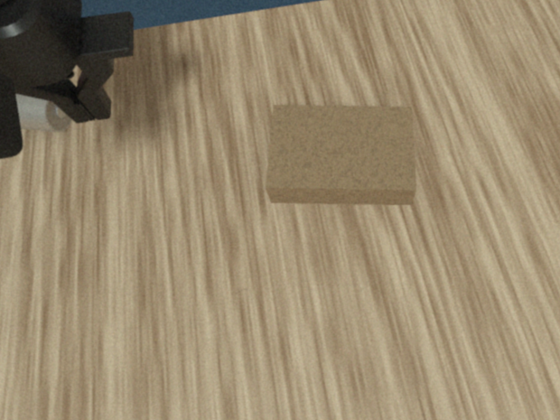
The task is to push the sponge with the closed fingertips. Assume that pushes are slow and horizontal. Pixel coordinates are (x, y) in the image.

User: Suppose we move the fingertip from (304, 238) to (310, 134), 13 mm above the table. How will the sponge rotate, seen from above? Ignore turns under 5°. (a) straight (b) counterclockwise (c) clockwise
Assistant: c
